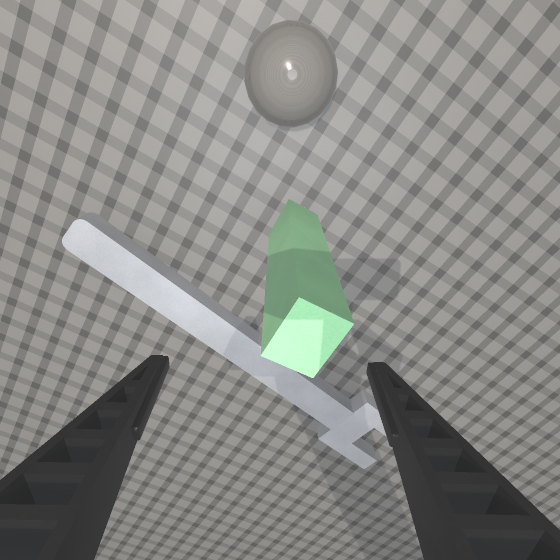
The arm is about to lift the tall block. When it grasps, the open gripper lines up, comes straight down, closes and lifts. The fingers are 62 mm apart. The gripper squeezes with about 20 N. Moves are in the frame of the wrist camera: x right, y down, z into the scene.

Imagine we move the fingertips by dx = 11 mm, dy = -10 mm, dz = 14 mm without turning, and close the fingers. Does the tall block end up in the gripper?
Yes
